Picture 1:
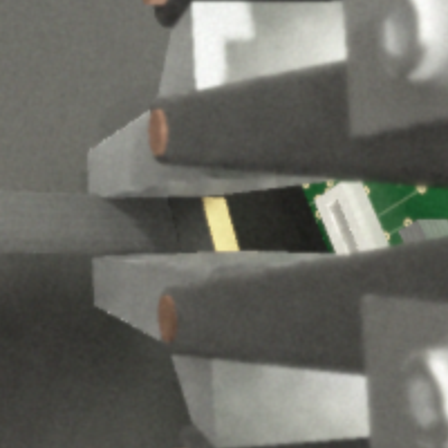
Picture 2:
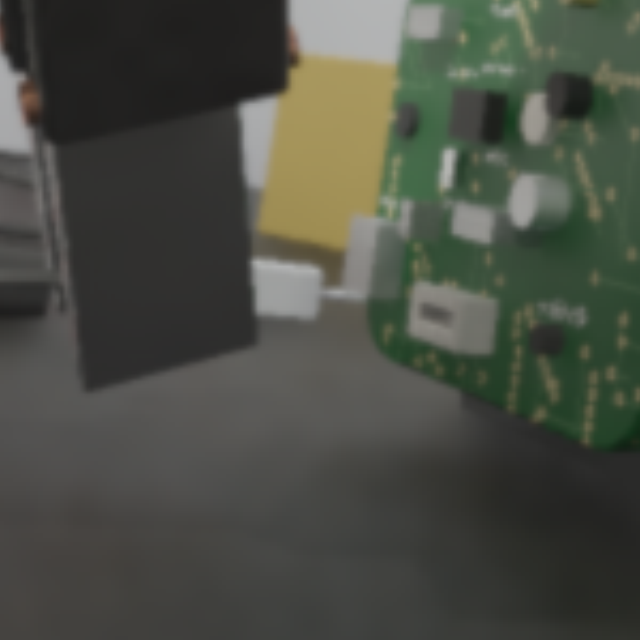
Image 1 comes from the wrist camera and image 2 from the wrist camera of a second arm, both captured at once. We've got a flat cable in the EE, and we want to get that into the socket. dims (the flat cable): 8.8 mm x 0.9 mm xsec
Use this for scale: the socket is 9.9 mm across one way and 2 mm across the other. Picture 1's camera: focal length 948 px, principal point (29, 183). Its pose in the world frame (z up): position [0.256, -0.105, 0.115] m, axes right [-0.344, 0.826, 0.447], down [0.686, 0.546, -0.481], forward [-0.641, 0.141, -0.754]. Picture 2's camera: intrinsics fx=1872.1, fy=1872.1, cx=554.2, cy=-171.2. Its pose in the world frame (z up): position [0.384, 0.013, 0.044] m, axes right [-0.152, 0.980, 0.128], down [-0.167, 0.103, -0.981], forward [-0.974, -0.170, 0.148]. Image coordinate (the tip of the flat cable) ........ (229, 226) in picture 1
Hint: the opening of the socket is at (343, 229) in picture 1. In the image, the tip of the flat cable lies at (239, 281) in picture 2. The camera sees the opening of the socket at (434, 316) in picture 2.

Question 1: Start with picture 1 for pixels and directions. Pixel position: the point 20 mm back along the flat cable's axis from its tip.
(113, 223)
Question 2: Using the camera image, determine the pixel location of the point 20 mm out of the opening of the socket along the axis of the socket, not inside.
(253, 232)
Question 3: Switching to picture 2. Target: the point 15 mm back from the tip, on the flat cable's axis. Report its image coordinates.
(114, 279)
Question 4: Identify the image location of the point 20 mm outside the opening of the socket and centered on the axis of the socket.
(288, 306)
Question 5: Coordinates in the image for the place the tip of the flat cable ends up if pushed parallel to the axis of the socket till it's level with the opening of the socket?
(437, 296)
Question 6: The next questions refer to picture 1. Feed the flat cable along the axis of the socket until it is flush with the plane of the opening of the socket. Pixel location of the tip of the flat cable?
(354, 222)
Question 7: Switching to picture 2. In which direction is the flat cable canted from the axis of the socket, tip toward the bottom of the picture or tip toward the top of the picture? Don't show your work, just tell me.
Up
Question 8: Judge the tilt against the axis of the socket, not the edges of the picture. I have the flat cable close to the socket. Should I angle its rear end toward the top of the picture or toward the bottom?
Top
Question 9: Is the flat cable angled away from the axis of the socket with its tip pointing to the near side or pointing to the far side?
Near side
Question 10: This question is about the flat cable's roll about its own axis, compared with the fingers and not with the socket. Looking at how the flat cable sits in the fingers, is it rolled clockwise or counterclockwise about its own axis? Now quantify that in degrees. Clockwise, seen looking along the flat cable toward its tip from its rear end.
23° counterclockwise
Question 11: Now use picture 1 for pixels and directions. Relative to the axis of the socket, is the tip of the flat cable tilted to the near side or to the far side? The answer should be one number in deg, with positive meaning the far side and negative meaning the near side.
-5
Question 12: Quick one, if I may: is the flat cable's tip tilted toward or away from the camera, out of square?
Toward
